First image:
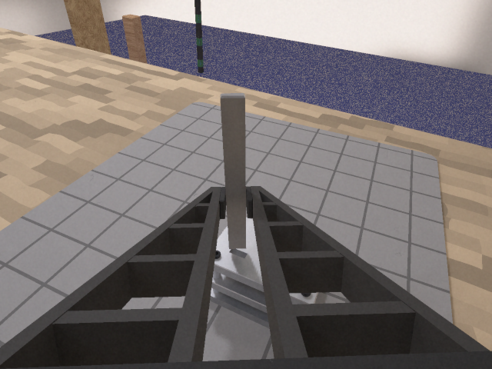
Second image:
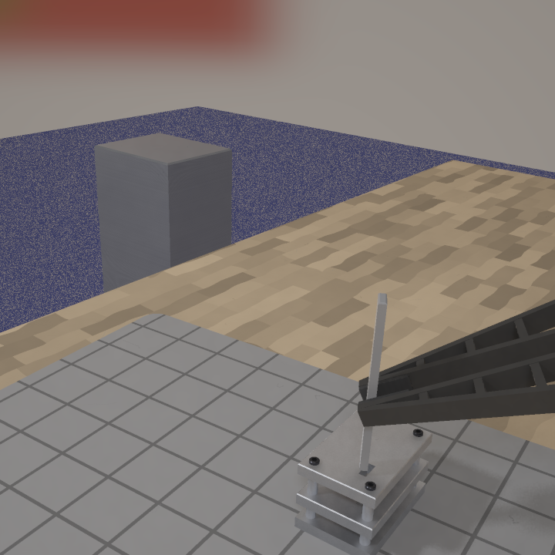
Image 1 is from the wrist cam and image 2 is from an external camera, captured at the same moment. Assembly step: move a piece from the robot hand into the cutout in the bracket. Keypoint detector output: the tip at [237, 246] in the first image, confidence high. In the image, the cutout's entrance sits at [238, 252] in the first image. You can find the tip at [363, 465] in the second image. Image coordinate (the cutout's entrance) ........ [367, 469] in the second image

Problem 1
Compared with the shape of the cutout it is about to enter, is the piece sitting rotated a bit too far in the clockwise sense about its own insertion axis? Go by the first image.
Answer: No
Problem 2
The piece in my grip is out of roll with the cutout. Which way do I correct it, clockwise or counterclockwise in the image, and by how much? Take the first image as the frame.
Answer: Clockwise, by 27°.
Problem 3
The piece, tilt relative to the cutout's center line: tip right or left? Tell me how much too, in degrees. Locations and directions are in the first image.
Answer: right, 3°
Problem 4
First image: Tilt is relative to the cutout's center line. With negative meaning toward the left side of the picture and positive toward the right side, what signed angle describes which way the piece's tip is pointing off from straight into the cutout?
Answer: +3°
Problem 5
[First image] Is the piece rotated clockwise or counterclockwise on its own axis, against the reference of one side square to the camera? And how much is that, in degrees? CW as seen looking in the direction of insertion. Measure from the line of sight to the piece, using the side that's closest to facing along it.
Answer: clockwise, 1°
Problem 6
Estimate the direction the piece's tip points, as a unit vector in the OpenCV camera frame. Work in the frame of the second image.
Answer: [-0.04, 0.90, 0.43]
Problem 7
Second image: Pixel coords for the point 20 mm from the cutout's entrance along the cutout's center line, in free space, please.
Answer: [370, 433]
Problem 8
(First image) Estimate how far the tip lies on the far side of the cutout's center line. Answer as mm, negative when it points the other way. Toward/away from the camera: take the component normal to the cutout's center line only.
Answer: 1.7
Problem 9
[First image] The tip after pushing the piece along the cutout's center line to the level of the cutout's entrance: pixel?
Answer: [237, 250]
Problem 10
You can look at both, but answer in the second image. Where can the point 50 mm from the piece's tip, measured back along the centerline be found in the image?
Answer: [374, 372]
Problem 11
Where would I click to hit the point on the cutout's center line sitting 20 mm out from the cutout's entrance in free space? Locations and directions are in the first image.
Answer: [239, 226]
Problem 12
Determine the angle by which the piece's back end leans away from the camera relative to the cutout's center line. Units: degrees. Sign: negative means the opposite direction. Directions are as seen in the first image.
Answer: -1
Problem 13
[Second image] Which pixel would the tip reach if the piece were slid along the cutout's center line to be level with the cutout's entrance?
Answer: [363, 470]
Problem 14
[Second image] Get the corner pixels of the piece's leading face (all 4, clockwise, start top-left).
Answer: [361, 459], [366, 459], [366, 471], [360, 470]
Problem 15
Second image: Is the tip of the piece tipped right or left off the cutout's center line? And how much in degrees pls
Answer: left, 1°
